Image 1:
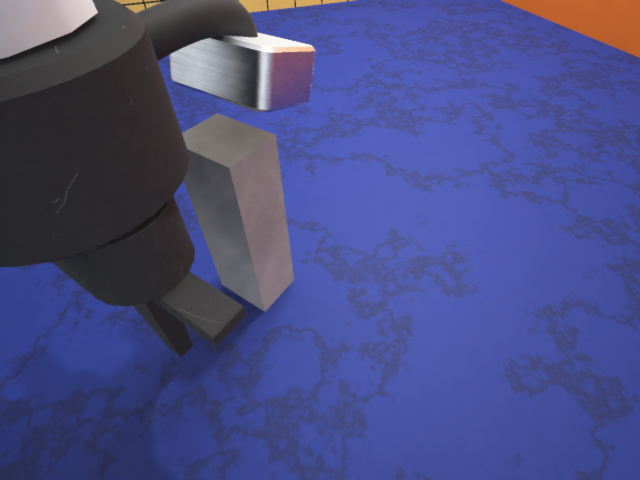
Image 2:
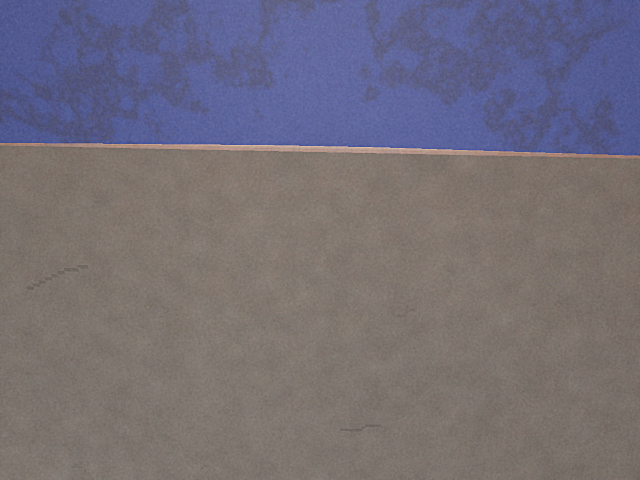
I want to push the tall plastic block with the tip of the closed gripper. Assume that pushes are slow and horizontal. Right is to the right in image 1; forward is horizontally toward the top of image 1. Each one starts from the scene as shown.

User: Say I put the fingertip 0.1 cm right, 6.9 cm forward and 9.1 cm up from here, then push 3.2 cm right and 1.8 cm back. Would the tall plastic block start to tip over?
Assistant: Yes.

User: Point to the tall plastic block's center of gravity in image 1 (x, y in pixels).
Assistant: [243, 224]

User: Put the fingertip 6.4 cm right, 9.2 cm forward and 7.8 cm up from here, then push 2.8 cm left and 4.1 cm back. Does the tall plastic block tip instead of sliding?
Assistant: Yes
